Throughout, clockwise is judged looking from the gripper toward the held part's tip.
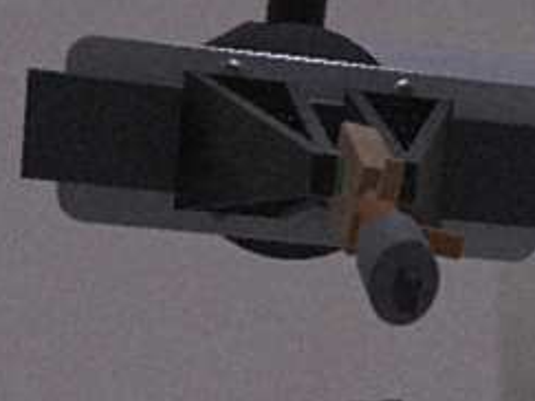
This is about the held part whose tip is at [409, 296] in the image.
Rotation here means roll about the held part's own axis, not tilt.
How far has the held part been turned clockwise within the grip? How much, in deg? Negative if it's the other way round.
-7
